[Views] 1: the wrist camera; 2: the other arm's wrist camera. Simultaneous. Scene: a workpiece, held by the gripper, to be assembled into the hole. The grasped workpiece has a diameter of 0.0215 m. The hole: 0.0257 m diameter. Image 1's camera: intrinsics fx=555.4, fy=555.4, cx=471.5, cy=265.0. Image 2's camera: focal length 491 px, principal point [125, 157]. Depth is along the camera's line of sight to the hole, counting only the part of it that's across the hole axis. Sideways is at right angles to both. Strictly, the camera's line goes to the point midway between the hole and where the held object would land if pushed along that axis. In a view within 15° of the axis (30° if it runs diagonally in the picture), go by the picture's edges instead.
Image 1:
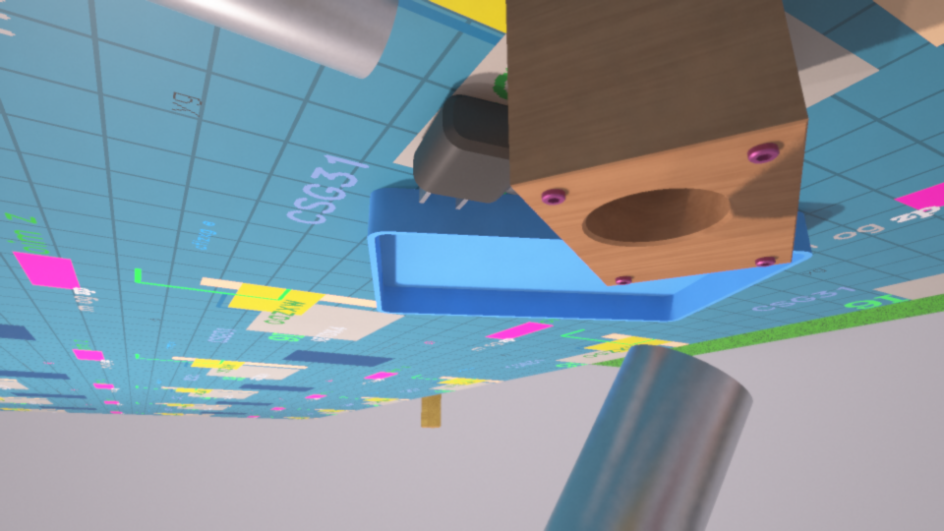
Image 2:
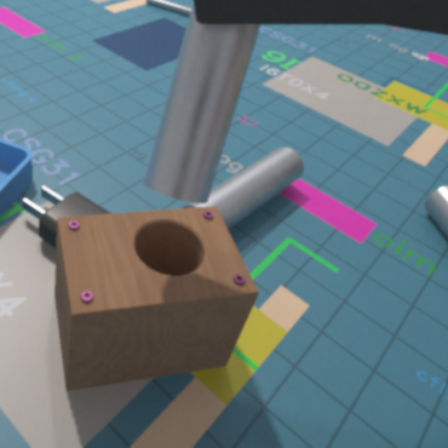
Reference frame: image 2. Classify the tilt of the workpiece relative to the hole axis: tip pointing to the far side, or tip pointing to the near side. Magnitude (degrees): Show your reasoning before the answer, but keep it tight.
If it were straight, the workpiece would be seen about 49° from end-on
It's seen about 79° from end-on
Its rear end leans 79 - 49 = 30° to the far side, so its tip points to the near side
Answer: near side, 30 deg
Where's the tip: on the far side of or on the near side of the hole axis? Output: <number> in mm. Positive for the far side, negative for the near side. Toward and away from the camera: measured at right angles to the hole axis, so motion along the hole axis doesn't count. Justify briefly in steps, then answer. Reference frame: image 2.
Image 2: tip at [175, 191], hole at [170, 246]
Image 1: tip at [687, 377], hole at [655, 221]
Let g be the gap along the axis, d the offset away from image 2's camera, and s the offset to the right in image 2
s ≈ -2.5 mm
In image 2 it looks 17.2 mm out along the axis: 0.69 g + 0.73 d + 0.01 s = 17.2
In image 1 it looks 27.7 mm out along the axis: 0.93 g - 0.12 d - 0.36 s = 27.7
Solving: g = 28.4 mm, d = -3.2 mm
Answer: -3.2
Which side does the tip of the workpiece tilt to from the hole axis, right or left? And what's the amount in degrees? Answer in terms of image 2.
left, 3 deg
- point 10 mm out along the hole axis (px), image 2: [174, 226]
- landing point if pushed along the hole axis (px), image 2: [161, 250]
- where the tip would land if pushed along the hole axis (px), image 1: [668, 226]
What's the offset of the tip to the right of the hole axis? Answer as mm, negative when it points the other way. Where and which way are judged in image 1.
2.1
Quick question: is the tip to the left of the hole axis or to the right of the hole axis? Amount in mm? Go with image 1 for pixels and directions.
right, 2.1 mm
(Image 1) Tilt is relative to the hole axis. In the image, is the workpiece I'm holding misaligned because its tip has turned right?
Yes
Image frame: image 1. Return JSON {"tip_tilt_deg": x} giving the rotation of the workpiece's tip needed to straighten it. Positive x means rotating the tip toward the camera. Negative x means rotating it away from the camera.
{"tip_tilt_deg": 13}
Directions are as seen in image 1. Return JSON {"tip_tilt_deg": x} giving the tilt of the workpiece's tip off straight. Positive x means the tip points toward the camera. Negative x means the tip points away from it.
{"tip_tilt_deg": -13}
